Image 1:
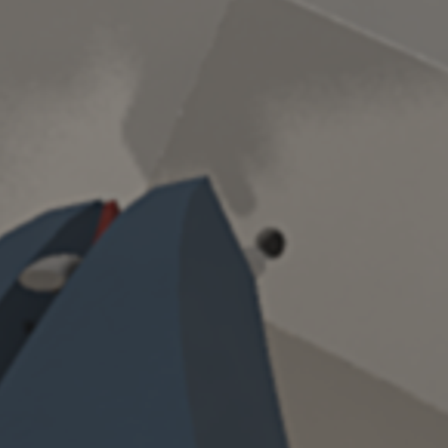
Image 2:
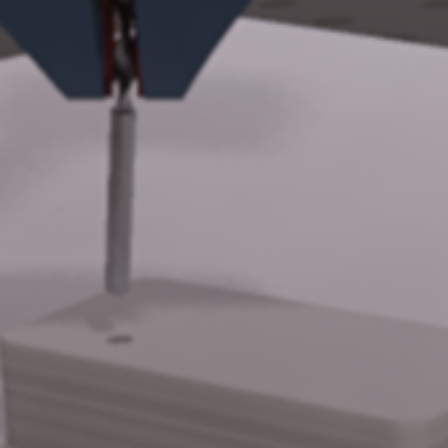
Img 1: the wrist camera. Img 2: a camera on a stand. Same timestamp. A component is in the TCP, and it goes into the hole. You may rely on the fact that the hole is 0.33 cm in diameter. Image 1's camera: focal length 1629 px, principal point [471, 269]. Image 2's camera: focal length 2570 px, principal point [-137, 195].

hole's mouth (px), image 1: [269, 243]
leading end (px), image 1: [251, 263]
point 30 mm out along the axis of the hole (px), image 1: [138, 229]
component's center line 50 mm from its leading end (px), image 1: [47, 279]
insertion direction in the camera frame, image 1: [0.24, 0.02, 0.97]
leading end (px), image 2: [117, 291]
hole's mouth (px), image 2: [119, 339]
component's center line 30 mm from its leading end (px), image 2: [125, 49]
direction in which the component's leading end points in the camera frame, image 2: [0.00, 0.94, 0.33]
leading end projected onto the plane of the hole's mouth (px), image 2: [120, 345]
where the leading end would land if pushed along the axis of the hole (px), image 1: [276, 265]
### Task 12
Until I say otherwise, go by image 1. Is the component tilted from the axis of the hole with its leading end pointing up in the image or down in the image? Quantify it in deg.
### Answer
up, 2°
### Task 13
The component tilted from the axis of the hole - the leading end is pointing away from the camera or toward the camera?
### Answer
away
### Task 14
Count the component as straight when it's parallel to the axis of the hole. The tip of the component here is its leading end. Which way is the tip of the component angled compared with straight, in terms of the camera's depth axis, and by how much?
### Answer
Away from the camera, 6°
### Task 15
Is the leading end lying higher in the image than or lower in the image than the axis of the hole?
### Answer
lower
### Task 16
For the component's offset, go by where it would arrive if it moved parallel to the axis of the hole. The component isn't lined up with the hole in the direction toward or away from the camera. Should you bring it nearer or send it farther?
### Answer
Farther
